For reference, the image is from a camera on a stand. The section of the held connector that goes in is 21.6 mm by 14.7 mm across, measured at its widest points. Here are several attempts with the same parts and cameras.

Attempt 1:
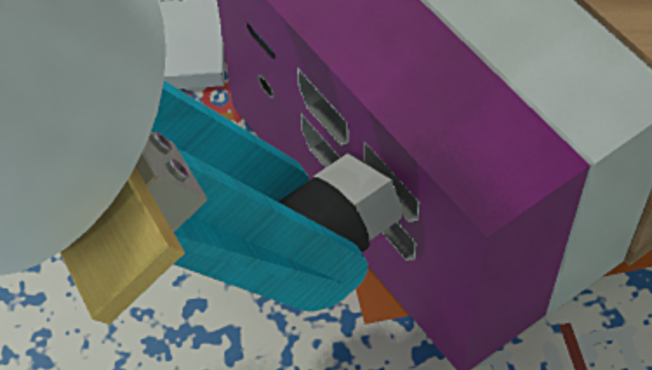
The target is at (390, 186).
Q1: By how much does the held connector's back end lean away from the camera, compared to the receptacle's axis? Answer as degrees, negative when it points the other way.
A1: -1
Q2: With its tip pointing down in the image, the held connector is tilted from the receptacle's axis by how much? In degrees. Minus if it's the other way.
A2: -1
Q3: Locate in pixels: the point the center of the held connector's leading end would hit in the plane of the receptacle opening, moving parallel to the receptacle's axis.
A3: (385, 182)

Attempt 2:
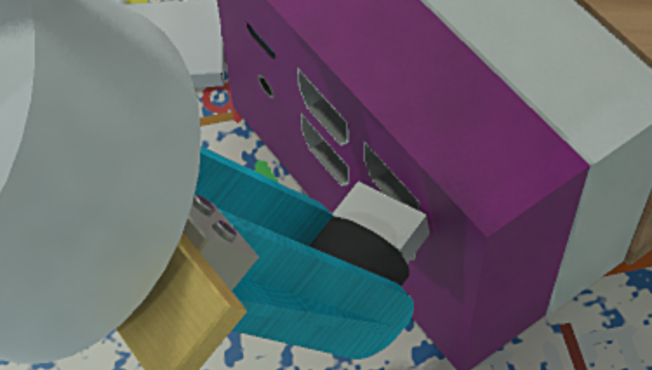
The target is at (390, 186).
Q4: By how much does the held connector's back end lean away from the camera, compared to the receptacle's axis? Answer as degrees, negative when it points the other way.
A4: -7
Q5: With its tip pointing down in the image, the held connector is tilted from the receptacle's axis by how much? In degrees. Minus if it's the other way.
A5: -17
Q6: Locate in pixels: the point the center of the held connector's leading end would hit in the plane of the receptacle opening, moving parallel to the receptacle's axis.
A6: (405, 205)

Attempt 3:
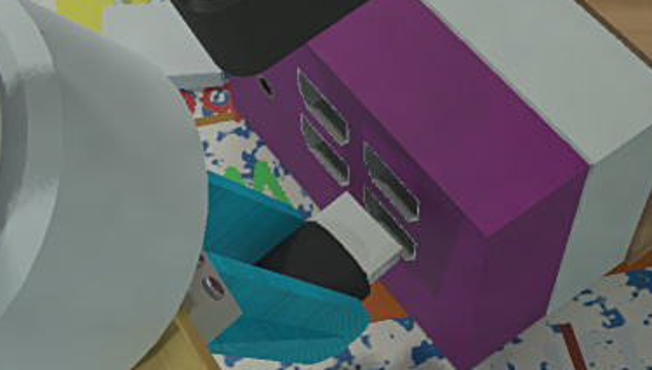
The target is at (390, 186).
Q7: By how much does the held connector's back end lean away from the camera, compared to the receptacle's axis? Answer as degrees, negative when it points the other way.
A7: -2
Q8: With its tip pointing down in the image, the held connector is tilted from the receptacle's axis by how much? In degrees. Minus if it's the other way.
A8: -5
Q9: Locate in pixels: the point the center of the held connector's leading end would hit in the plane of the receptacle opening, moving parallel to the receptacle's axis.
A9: (399, 211)
